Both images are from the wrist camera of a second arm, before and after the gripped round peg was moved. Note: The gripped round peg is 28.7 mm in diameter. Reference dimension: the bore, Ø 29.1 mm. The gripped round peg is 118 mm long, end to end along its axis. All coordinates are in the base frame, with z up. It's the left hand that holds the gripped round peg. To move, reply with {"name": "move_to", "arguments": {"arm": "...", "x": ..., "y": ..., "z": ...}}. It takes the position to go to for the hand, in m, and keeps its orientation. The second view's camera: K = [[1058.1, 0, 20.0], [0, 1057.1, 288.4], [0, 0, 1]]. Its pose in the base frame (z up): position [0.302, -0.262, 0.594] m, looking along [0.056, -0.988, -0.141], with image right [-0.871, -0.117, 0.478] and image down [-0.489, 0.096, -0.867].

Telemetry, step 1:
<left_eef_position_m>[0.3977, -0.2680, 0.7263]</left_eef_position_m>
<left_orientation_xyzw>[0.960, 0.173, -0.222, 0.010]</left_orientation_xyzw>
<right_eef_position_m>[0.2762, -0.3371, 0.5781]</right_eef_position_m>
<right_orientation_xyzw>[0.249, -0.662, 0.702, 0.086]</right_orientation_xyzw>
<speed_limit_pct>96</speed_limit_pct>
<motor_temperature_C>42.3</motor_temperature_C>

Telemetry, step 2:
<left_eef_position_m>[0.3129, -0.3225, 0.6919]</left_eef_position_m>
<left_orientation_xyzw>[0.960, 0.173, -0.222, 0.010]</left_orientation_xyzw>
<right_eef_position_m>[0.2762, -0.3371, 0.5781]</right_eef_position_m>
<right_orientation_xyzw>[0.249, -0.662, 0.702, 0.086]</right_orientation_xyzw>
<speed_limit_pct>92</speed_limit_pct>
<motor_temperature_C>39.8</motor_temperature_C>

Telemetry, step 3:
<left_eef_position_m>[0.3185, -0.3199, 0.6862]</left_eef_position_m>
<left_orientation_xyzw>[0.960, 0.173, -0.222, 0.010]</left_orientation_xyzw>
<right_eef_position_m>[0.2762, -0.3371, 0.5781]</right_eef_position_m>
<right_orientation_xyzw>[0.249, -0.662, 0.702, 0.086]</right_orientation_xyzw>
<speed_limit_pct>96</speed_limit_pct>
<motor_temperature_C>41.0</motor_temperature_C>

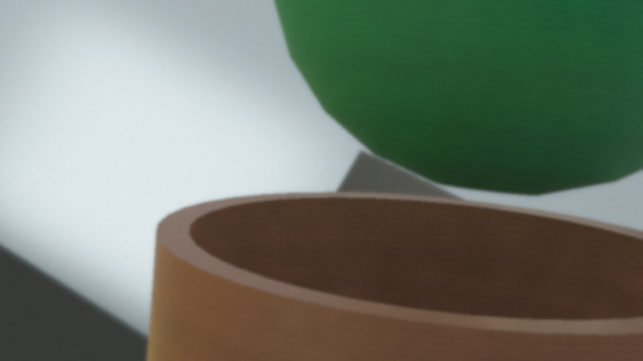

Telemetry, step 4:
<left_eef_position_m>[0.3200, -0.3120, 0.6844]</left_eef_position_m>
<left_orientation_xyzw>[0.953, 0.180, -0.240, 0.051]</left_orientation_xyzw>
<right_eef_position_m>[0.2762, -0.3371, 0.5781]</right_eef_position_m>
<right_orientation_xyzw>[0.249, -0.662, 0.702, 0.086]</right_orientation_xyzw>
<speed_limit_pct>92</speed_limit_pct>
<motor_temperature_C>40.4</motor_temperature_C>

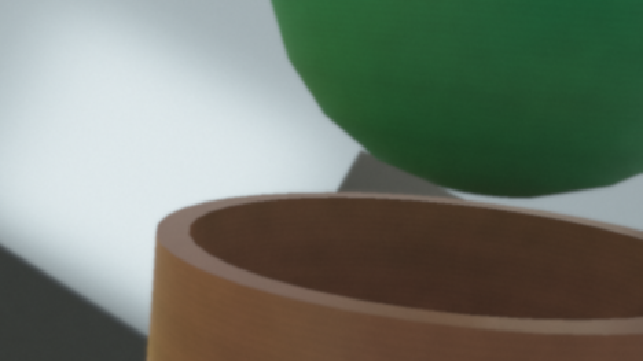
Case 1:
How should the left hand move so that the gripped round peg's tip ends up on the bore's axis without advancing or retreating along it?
{"name": "move_to", "arguments": {"arm": "left", "x": 0.3223, "y": -0.3118, "z": 0.6833}}
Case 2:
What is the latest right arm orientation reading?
[0.249, -0.662, 0.702, 0.086]
